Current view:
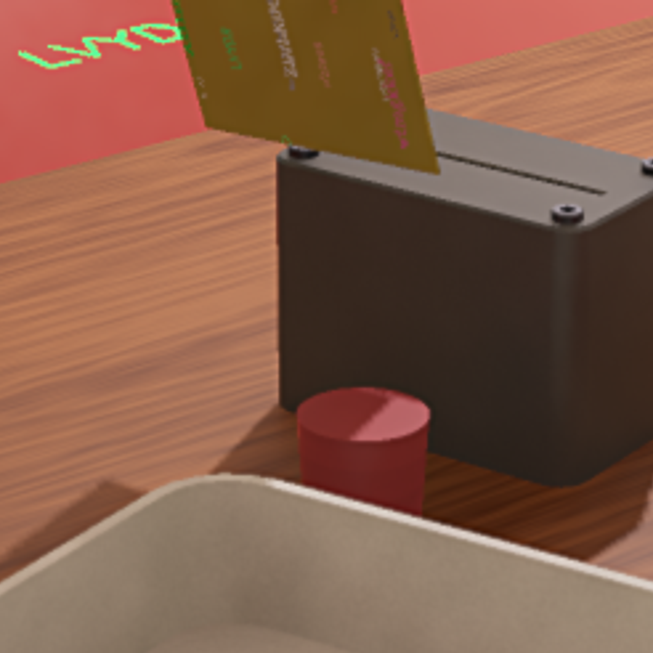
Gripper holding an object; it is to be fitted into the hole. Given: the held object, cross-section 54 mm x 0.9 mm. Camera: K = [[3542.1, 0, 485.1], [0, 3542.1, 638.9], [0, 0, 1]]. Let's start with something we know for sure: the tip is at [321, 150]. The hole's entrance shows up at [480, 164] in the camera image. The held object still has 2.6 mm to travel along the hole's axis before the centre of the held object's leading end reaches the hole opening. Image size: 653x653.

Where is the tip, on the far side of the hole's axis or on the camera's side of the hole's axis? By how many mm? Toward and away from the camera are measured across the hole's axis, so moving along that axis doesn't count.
Camera's side, 0.6 mm
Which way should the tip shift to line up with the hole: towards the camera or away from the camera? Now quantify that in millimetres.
Away, 0.6 mm
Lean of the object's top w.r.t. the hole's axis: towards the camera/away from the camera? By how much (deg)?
Towards, 14°
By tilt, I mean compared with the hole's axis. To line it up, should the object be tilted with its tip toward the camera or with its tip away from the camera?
Tilt it 14° with its tip toward the camera.
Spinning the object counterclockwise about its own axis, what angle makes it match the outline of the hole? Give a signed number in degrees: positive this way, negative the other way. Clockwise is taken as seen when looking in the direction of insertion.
-1
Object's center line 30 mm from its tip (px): [287, 15]
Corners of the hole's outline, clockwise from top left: [365, 137], [369, 135], [600, 191], [596, 193]
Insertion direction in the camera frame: [-0.02, 0.89, 0.46]
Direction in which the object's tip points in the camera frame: [0.18, 0.74, 0.65]
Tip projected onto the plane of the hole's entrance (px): [321, 163]
